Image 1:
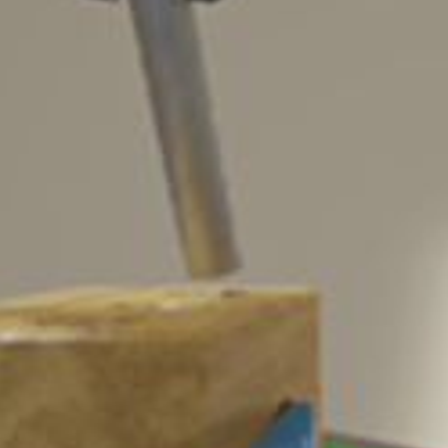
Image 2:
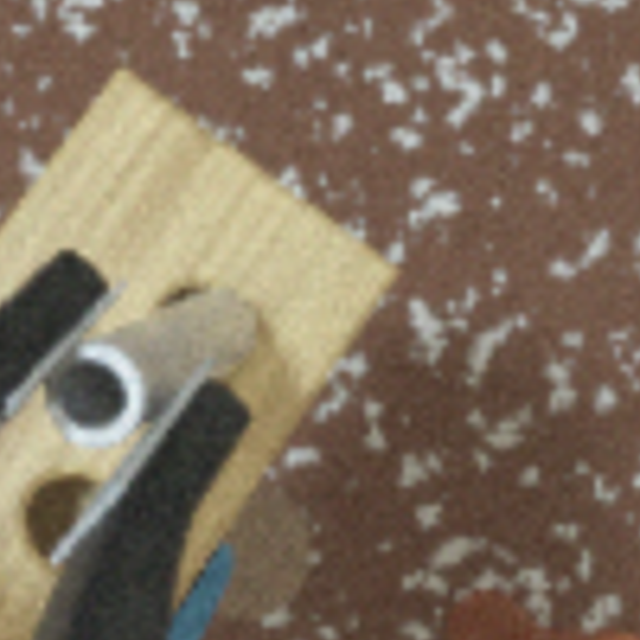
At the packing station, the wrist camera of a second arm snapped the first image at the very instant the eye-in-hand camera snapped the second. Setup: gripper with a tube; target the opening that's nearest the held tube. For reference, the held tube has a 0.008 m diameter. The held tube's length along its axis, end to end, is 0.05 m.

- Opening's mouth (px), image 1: (204, 293)
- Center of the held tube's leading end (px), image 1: (215, 269)
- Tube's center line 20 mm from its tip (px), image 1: (187, 132)
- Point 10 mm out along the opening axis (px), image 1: (202, 223)
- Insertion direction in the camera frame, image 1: [0.00, 1.00, 0.09]
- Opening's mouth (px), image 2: (201, 331)
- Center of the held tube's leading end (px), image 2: (219, 327)
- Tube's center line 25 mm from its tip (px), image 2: (166, 355)
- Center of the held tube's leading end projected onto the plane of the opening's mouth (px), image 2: (217, 331)
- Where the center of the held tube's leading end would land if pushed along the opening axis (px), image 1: (215, 292)
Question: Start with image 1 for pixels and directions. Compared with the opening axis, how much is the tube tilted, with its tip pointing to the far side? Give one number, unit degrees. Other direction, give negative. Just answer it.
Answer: 17
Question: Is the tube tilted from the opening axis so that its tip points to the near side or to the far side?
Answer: Far side
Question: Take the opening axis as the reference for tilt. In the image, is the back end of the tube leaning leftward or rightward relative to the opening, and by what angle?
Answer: Leftward, 10°
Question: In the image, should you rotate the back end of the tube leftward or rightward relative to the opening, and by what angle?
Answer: Rightward, 10°
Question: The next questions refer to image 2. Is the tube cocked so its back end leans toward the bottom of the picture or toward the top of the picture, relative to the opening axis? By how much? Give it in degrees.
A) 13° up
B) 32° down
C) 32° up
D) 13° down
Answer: D
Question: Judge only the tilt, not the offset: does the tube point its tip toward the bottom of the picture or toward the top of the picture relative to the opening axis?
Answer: Up
